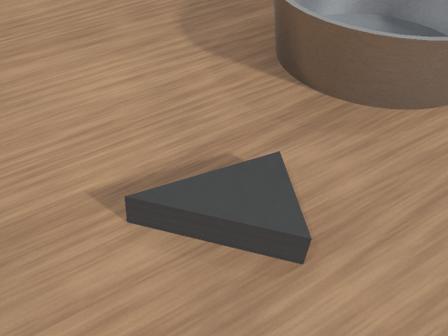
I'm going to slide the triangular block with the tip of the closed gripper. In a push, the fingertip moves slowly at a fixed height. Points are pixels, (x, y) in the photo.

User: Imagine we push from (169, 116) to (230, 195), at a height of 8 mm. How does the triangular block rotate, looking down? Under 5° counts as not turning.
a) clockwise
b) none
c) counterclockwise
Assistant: b
